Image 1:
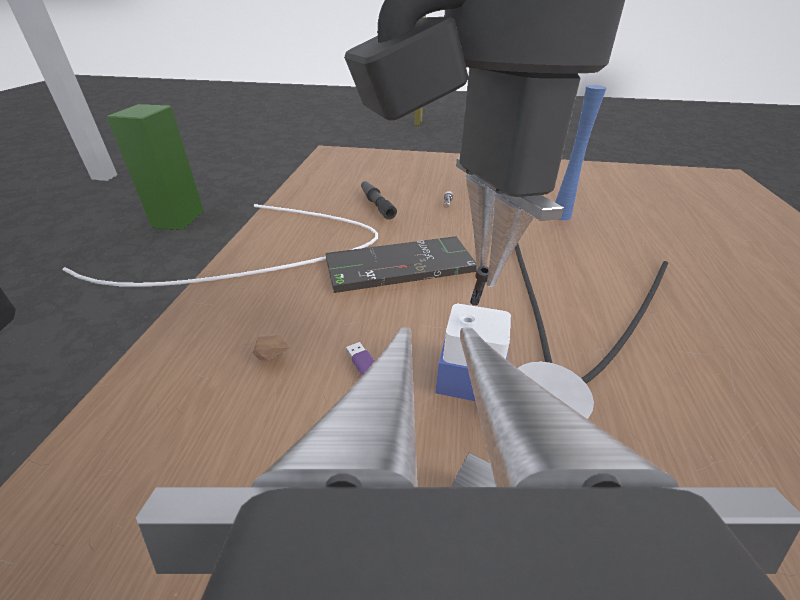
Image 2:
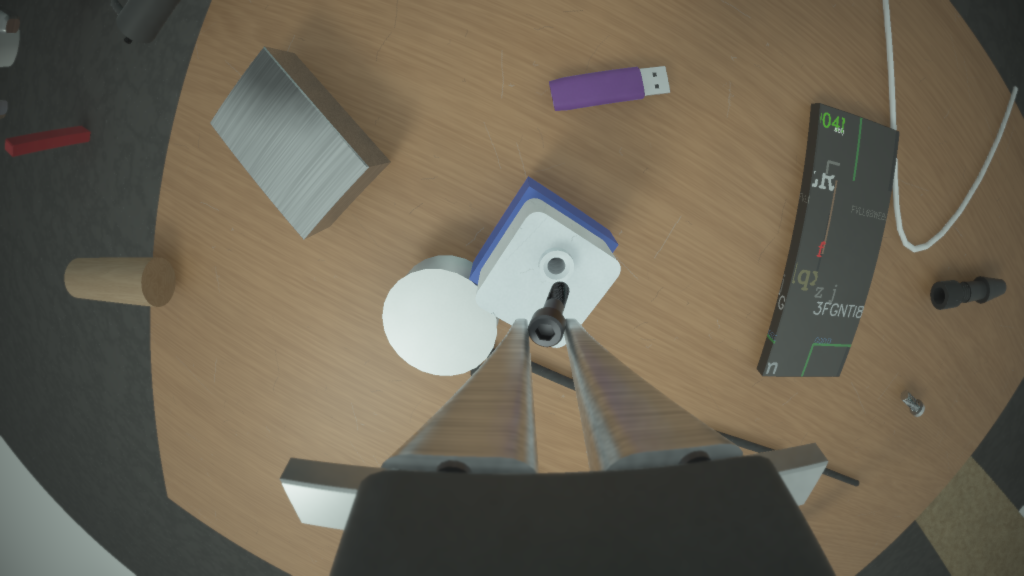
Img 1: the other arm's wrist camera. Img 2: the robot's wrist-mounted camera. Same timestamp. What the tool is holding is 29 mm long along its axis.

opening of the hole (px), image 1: (468, 318)
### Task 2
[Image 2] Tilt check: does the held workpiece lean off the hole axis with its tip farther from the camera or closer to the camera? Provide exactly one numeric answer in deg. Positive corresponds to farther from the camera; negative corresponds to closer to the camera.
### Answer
4
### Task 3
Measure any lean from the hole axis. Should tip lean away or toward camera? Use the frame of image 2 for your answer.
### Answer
toward
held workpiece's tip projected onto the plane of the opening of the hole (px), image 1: (471, 317)
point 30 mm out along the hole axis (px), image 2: (567, 306)
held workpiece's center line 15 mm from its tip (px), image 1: (479, 286)
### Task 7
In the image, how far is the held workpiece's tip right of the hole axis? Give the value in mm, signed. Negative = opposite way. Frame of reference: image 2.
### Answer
-0.7
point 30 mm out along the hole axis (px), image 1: (473, 280)
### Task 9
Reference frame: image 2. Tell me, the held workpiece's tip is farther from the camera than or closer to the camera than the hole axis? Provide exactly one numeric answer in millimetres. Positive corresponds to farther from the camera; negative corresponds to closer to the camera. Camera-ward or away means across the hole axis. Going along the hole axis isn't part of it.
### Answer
2.7
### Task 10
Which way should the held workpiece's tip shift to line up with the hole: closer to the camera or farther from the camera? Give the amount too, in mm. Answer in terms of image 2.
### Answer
2.7 mm closer
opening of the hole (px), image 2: (556, 267)
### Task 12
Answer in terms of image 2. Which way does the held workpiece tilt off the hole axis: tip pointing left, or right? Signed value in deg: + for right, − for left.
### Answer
13
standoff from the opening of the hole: 12.4 mm
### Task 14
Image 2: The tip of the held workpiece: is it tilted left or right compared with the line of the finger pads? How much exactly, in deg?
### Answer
14° right
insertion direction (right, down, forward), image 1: [-0.03, 0.84, 0.54]
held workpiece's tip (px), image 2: (560, 289)
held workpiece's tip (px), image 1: (474, 302)
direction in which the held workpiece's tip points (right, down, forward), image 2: [0.24, -0.38, 0.90]
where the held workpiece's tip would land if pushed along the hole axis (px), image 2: (556, 275)
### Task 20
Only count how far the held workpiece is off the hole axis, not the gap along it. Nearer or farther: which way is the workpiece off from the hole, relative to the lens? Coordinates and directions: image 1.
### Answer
Farther
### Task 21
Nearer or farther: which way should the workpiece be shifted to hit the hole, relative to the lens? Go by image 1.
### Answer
Nearer
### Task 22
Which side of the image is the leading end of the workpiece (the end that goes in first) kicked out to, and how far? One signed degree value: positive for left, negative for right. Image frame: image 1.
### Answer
7°
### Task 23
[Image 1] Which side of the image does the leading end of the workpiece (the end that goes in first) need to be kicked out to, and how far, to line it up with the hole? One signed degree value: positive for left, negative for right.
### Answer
-7°
